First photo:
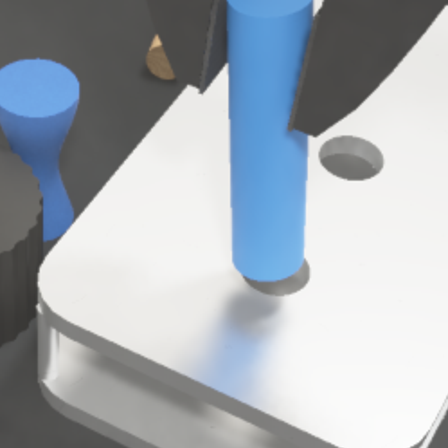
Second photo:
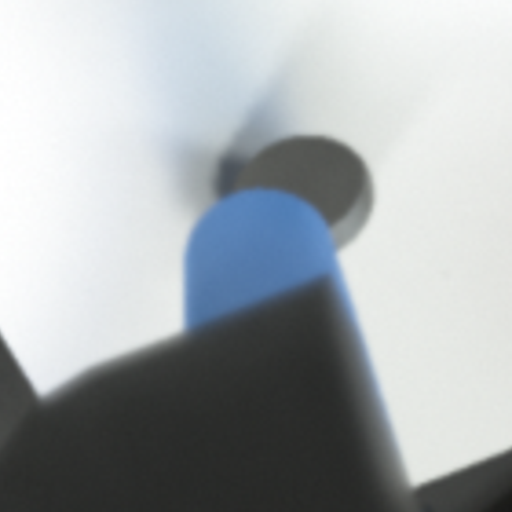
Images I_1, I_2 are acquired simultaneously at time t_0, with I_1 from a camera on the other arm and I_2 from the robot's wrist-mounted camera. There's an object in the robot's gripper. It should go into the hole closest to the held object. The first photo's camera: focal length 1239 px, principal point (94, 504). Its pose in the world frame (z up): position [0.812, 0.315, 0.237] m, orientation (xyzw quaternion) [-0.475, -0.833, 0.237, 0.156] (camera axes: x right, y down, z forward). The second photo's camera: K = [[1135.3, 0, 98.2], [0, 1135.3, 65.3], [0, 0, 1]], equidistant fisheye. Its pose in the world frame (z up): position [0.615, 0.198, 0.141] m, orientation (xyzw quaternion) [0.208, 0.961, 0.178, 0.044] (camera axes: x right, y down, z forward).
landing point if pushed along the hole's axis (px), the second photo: (249, 218)
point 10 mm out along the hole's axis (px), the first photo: (282, 236)
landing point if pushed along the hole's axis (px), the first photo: (261, 285)
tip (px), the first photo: (267, 256)
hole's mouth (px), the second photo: (303, 201)
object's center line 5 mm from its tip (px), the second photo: (262, 280)
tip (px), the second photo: (259, 261)

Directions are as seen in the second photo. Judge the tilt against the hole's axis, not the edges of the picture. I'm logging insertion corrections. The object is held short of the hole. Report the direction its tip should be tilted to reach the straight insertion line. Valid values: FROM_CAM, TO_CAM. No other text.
TO_CAM
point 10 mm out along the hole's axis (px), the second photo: (318, 247)

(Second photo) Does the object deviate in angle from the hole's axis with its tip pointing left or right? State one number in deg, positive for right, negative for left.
1

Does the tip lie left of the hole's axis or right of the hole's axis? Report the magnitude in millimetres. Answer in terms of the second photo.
6 mm left
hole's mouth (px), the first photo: (275, 269)
